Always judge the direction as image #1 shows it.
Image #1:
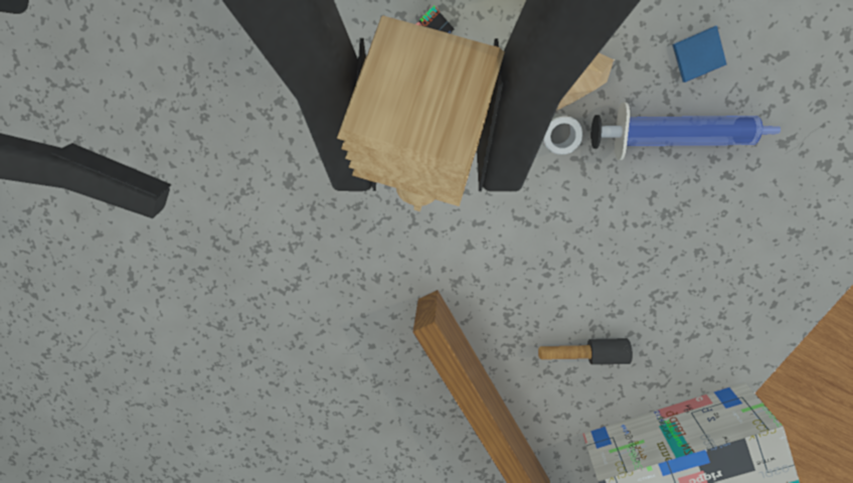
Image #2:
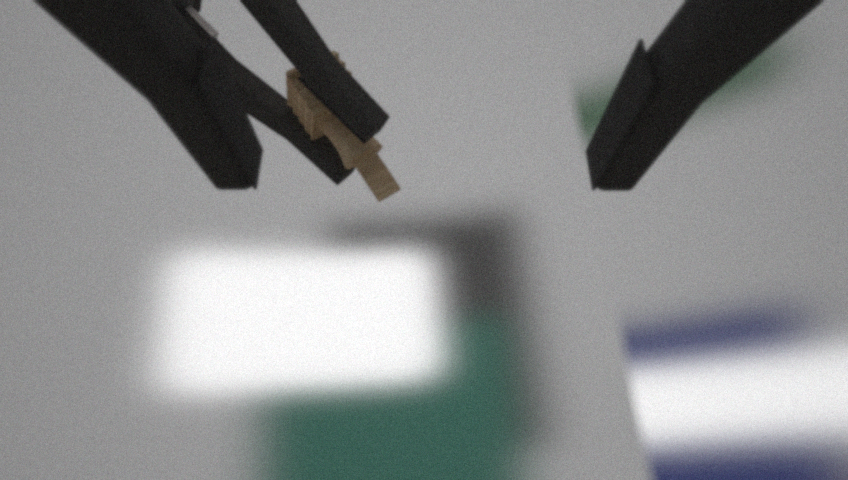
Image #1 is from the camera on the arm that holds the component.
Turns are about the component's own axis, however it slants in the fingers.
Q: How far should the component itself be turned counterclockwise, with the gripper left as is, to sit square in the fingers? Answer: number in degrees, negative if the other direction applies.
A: 17
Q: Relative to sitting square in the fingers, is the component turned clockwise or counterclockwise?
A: Clockwise
